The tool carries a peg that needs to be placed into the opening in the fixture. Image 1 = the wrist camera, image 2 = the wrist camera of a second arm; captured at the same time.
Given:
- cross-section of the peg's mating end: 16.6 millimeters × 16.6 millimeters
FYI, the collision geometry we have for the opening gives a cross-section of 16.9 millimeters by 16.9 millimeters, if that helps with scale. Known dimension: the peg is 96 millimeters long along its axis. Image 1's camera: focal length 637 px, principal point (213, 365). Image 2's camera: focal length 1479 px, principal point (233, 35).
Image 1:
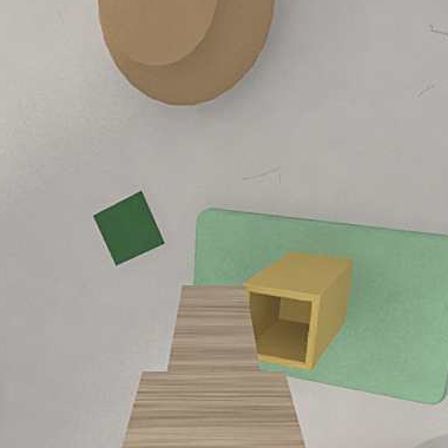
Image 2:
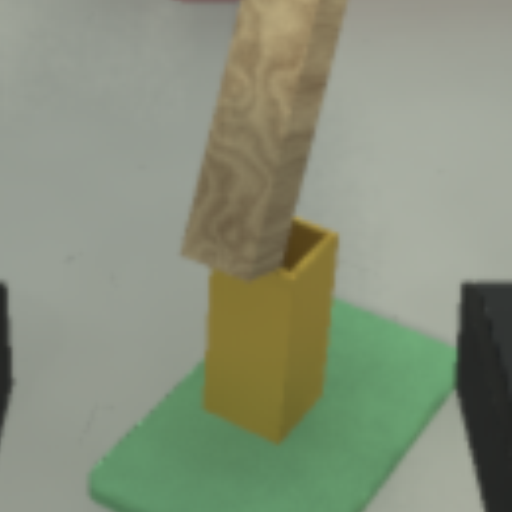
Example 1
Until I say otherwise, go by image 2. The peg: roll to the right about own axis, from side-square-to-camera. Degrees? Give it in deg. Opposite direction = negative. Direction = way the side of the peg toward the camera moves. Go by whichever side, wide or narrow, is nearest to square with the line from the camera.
-22
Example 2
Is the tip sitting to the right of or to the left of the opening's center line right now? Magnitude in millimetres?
9.5 mm left
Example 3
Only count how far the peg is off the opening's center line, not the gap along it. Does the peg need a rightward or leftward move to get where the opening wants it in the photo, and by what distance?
Rightward, 9.5 mm
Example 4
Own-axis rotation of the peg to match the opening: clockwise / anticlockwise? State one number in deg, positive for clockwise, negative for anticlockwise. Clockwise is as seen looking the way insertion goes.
3
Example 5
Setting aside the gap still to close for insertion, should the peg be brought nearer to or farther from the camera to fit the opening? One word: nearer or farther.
farther
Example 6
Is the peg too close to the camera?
Yes.
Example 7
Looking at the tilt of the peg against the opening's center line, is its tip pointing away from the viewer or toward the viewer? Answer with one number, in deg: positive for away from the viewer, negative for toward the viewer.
-19
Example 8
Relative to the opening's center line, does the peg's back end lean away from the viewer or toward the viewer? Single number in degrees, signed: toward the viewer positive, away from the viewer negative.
-19
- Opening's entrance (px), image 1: (277, 327)
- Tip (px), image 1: (213, 315)
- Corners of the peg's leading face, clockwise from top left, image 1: (182, 285), (245, 285), (244, 344), (183, 344)
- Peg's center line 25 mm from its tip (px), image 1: (213, 347)
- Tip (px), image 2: (230, 261)
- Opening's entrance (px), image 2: (276, 238)
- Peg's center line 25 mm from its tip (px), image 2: (258, 150)
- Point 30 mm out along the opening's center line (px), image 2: (285, 123)
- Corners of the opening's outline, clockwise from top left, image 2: (223, 243), (263, 208), (327, 233), (289, 270)
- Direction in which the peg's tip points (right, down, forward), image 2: [-0.23, 0.96, 0.15]
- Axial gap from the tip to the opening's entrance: 3.3 mm
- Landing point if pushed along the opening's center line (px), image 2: (230, 273)
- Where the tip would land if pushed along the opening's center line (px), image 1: (218, 312)
